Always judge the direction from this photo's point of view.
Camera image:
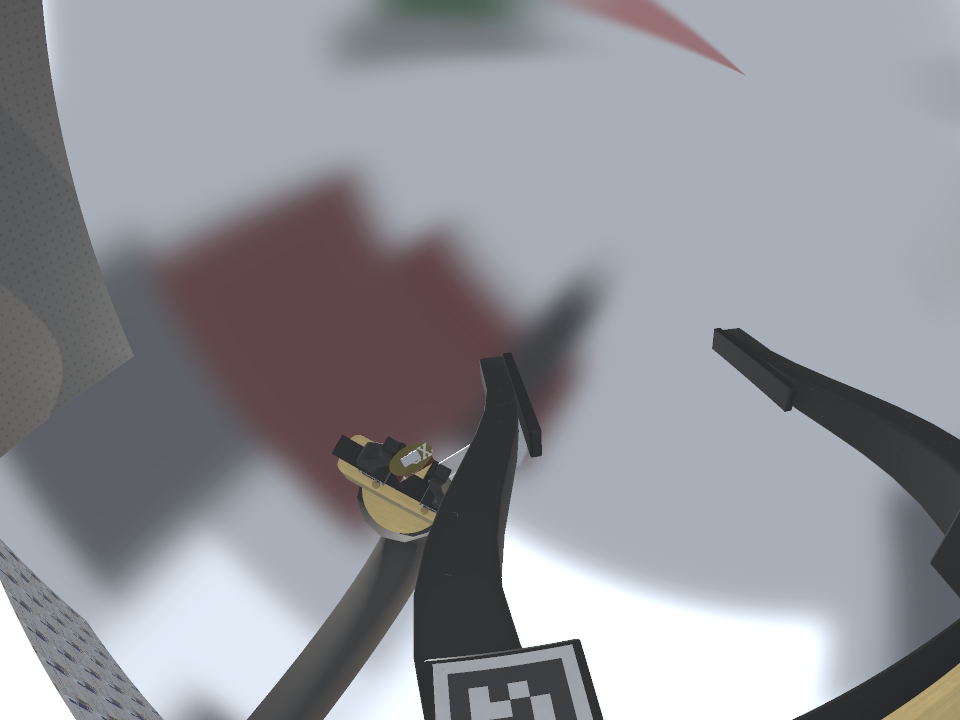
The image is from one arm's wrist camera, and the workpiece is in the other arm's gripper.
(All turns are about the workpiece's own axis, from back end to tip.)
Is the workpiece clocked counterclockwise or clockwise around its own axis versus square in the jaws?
clockwise
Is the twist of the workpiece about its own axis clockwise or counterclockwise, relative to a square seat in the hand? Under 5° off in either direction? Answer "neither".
clockwise
